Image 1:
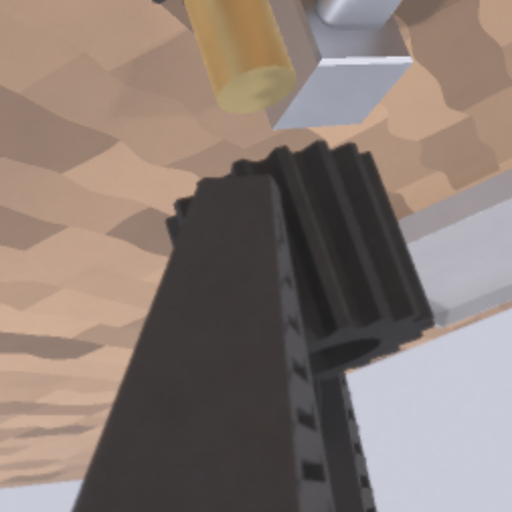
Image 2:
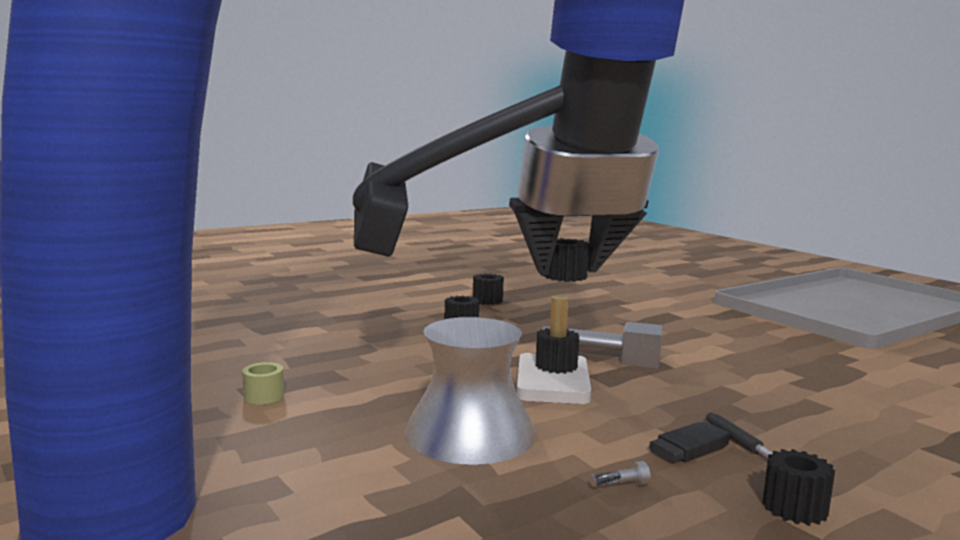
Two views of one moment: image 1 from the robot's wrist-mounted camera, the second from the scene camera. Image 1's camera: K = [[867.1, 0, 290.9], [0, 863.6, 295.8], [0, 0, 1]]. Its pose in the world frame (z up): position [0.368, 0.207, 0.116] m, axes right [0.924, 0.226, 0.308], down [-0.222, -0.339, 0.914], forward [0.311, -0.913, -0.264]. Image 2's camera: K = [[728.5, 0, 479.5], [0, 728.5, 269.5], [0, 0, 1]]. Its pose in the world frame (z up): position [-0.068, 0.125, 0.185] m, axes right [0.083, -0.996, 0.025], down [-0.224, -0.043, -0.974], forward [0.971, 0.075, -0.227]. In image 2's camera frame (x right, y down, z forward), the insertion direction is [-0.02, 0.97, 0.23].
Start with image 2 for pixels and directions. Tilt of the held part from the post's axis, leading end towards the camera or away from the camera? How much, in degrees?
0°
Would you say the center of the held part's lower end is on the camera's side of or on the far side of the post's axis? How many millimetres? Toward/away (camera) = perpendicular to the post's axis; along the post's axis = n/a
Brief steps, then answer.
Image 2: leading end at (565, 276), post at (559, 297)
Image 1: leading end at (271, 197), post at (257, 90)
Let g be the gap along the axis, d the offset away from image 2's camera, and s the offset to the right in image 2
s ≈ 2.7 mm
In image 2 it looks 13.8 mm out along the axis: 0.97 g + 0.26 d = 13.8
In image 1 it looks -3.0 mm across the axis (right is positive): 0.92 d - 0.4 s = -3.0
Solving: g = 14.8 mm, d = -2.1 mm
=> Camera's side, 2.1 mm
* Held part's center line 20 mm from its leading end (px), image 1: (318, 335)
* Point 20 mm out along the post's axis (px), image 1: (303, 220)
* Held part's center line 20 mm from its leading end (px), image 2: (566, 247)
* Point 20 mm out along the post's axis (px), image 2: (561, 268)
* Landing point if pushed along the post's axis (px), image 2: (564, 298)
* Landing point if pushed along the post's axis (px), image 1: (239, 103)
